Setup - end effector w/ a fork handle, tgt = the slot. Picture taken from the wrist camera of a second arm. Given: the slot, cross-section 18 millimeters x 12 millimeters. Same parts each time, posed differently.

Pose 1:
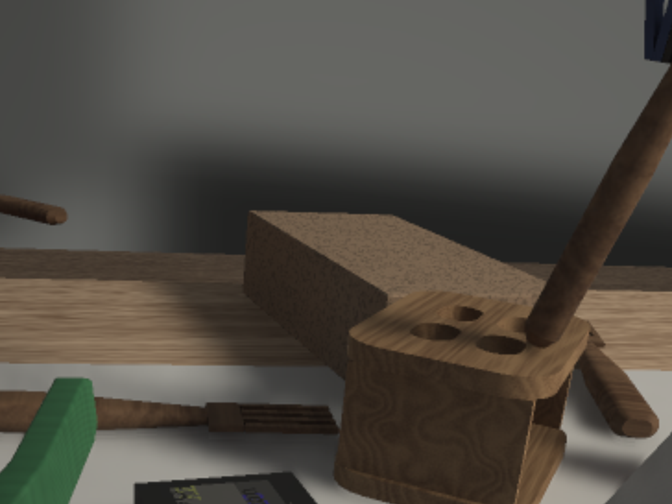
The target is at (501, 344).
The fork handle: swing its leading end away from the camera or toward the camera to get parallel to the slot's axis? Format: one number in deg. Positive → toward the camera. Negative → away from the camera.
9
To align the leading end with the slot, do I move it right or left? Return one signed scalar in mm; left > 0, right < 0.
9
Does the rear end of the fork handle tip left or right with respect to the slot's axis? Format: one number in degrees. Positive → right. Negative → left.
17
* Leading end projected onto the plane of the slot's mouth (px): (535, 348)
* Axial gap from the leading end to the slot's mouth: 2 mm

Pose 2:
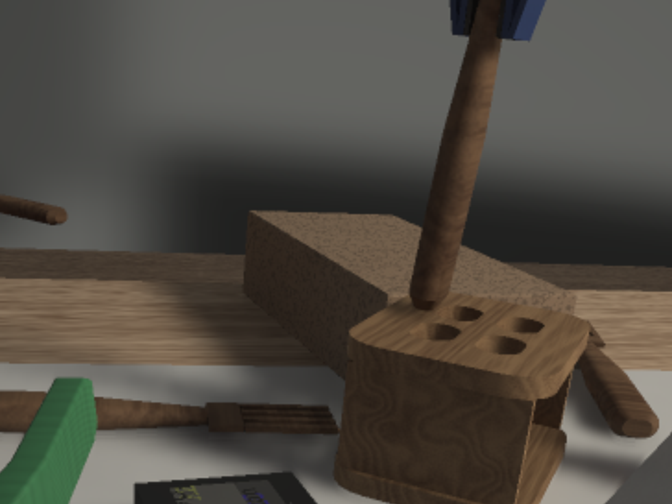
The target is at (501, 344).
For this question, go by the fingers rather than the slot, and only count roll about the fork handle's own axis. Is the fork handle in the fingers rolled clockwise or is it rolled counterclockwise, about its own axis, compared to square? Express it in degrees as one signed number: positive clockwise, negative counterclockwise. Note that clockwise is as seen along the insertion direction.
-26
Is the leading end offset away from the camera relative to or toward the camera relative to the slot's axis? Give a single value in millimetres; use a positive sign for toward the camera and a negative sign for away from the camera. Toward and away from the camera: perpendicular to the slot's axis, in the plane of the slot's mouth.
-23
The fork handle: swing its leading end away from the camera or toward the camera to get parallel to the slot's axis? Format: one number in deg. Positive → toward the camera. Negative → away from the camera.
3
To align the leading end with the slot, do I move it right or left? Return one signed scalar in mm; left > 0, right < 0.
-22
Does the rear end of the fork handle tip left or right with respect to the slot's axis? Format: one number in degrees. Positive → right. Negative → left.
5
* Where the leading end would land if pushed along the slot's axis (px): (424, 312)
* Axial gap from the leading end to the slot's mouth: 2 mm

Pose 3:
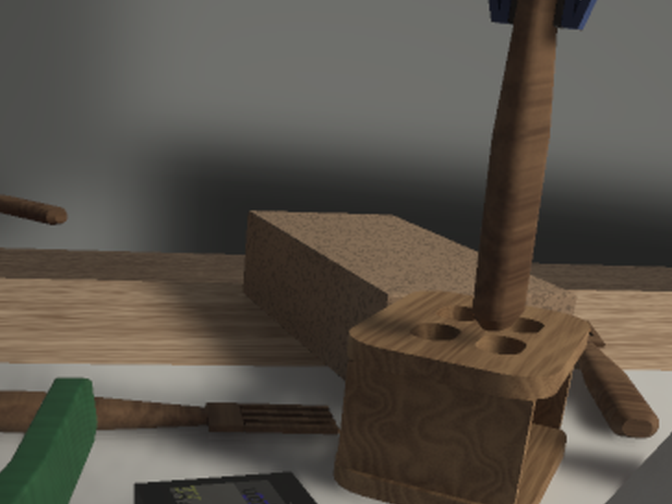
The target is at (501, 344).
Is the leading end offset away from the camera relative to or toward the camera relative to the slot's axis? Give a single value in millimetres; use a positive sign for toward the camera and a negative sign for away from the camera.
0
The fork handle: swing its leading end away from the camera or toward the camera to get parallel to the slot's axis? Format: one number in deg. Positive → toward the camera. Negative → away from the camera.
9
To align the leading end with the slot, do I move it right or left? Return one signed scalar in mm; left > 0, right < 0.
-2
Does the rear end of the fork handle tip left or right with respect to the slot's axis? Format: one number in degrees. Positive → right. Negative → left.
-2
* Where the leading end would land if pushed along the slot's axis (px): (493, 343)
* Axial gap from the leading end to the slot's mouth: 5 mm

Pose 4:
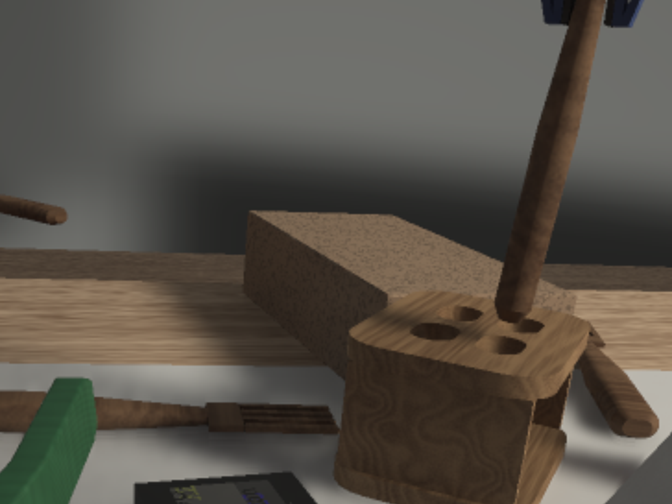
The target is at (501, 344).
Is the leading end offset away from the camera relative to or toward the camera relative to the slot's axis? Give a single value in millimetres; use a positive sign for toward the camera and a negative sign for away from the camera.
-5
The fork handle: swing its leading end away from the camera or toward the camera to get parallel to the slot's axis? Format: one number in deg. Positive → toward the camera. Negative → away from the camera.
1
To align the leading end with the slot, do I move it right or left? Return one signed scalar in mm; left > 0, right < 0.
1
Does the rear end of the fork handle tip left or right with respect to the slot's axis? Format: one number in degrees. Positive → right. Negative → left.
4
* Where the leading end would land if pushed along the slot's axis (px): (505, 340)
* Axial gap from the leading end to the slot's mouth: 6 mm

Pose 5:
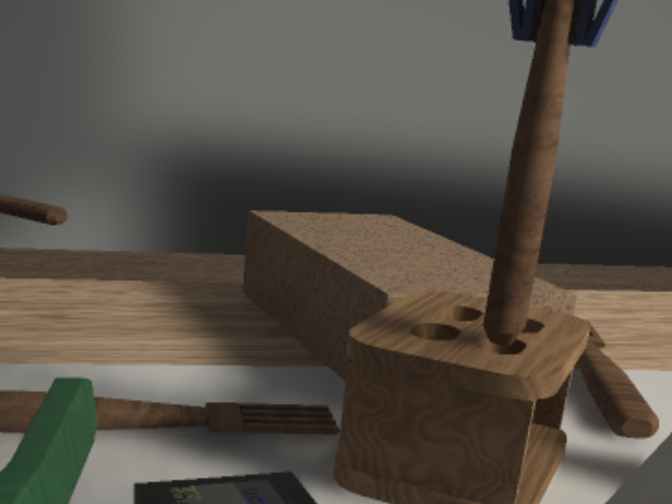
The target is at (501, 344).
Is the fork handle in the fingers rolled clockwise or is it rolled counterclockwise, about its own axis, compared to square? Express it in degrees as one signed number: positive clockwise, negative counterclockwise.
0
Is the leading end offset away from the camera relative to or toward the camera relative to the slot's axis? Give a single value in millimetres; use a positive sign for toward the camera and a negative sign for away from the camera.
0
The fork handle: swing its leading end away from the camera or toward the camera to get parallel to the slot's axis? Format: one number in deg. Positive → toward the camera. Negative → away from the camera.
0
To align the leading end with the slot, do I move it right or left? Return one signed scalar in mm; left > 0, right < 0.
0
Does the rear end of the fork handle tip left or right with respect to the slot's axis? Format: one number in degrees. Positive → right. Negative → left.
0
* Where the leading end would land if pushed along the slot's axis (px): (501, 344)
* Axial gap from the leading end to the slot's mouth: 1 mm

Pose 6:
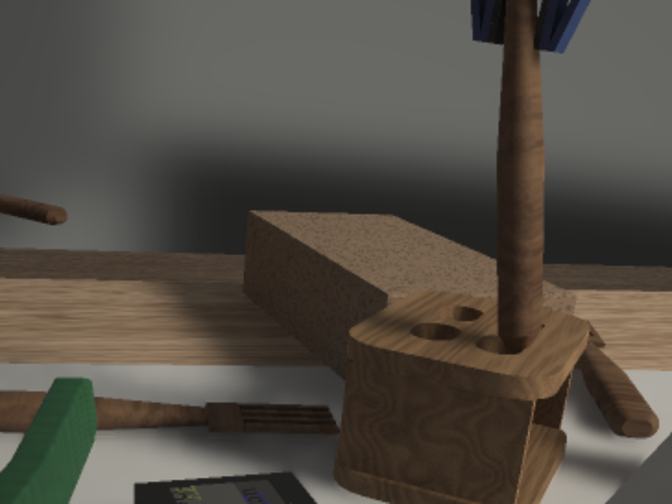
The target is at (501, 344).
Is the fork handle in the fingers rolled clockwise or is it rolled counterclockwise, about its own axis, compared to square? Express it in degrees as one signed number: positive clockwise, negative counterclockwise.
-5
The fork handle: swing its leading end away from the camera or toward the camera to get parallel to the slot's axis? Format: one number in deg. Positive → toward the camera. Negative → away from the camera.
-1
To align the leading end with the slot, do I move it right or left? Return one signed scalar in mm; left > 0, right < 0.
5
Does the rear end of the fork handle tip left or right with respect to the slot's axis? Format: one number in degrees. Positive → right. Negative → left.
-9
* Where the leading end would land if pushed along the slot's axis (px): (519, 347)
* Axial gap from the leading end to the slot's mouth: 1 mm

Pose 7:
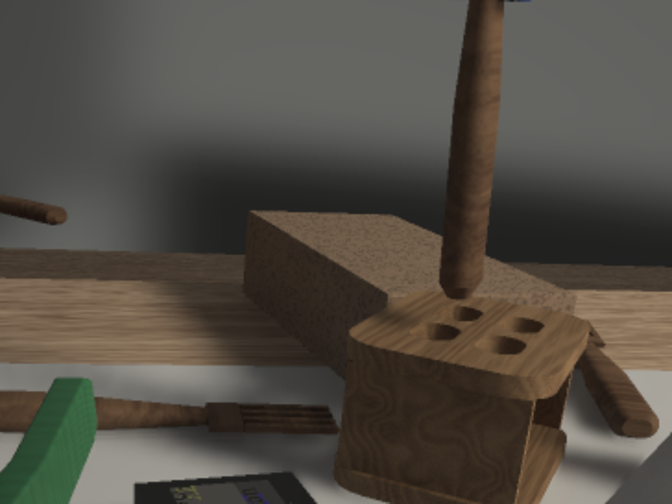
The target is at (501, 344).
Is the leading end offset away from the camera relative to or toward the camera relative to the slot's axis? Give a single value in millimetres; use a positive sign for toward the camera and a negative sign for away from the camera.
-9
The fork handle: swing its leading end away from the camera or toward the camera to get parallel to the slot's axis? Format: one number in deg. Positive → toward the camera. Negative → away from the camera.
3
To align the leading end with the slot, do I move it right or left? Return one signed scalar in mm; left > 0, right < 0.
-13
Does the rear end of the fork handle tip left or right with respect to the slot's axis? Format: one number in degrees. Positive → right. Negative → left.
-3
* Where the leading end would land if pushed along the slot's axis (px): (454, 329)
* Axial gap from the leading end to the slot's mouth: 9 mm

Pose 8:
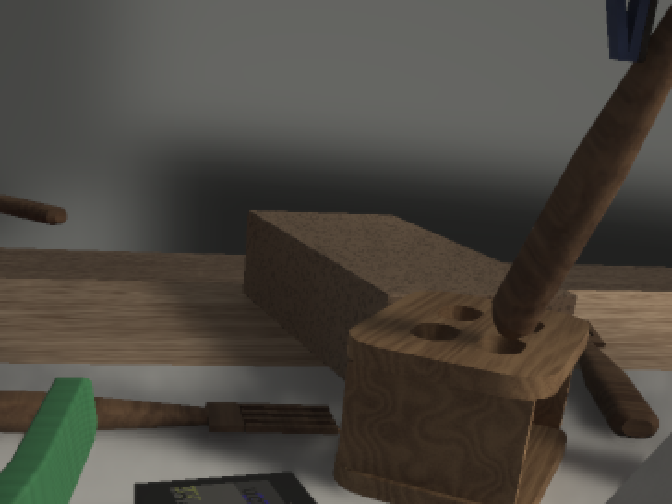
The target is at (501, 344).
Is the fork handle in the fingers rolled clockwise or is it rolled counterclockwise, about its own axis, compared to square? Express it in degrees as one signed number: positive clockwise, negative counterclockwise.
-9
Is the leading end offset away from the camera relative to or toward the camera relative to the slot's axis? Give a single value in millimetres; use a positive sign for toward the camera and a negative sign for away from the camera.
-2
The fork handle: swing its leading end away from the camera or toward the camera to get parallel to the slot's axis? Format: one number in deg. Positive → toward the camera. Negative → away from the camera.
14
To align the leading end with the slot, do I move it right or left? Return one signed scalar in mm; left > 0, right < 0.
0
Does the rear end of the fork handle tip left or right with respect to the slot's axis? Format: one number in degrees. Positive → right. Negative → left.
18
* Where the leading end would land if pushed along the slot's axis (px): (502, 343)
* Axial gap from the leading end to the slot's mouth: 4 mm
